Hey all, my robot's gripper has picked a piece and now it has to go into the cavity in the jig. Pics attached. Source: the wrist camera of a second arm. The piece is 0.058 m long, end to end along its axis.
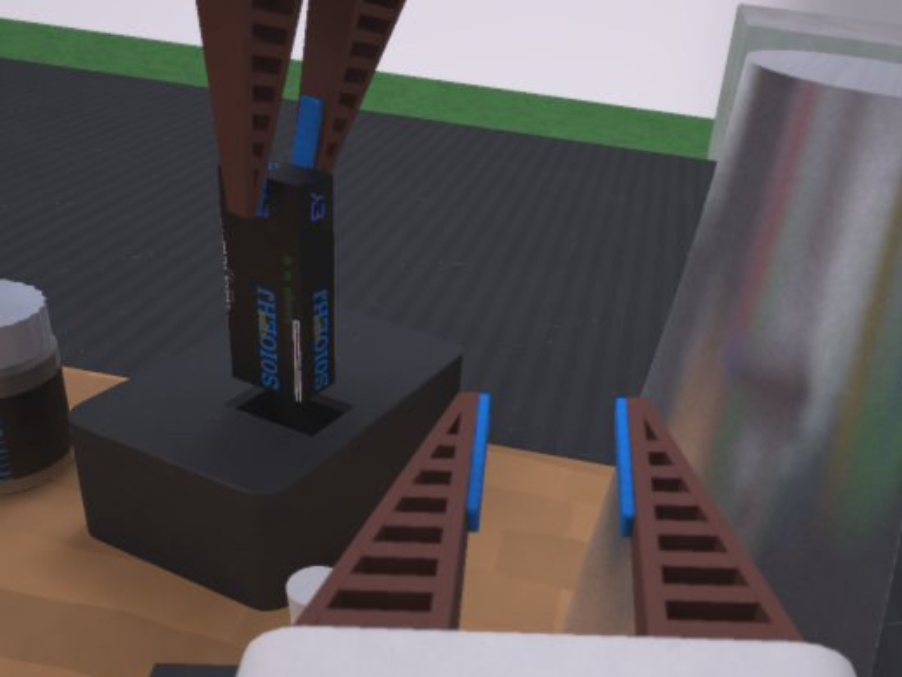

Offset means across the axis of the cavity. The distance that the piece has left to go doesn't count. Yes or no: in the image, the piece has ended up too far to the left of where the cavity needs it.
Yes
